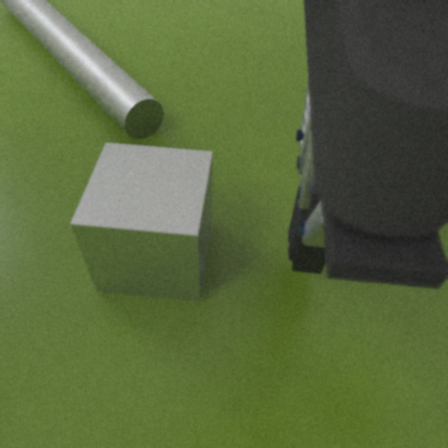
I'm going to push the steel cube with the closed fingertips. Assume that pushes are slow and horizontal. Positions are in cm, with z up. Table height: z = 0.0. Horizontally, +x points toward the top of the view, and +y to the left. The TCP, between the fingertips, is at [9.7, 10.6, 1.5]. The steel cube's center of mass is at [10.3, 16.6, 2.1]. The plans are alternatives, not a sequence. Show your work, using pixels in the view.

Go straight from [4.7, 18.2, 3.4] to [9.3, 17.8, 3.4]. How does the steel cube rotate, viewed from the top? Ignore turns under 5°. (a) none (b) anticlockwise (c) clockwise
Center of mass: [153, 222]
Path: [73, 340] to [115, 220]
Looking along the push, its line passes 1.0 cm left of the center of mass.
Pushing on the left turns it clockwise.
Answer: c

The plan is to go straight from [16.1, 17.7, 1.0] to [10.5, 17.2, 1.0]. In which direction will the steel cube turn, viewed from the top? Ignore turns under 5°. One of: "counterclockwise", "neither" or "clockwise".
Center of mass: [153, 222]
Path: [146, 149] to [142, 236]
Looking along the push, its line passes 0.6 cm right of the center of mass.
Pushing on the right turns it counterclockwise.
Answer: counterclockwise

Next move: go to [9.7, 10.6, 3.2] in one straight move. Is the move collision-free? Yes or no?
Path of the gripper's tip: [306, 247] to [313, 220]
Height above the table: 1.5 cm to 3.2 cm
Nothing is in the way.
Answer: Yes

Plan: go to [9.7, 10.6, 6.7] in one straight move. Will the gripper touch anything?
Path of the gripper's tip: [306, 247] to [335, 144]
Height above the table: 1.5 cm to 6.7 cm
Nothing is in the way.
Answer: No
